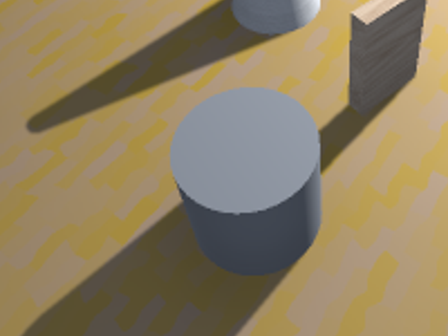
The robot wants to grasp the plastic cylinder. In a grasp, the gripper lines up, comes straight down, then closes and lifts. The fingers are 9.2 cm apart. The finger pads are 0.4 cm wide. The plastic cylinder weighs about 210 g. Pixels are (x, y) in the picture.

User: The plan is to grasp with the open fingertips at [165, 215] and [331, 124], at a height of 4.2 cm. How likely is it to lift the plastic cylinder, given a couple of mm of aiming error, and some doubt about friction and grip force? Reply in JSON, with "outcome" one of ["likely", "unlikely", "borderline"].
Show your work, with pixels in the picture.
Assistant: Way in: clear.
The fingers overlap it by 2.1 cm from their tips.
Width at the pads: 6.8 cm
Once gripped, the pads press on it head-on.
Weight: about 210 g
Center of mass: [251, 181], 0.3 cm horizontally from the middle of where it's gripped
The pads can hold that.
Answer: {"outcome": "likely"}
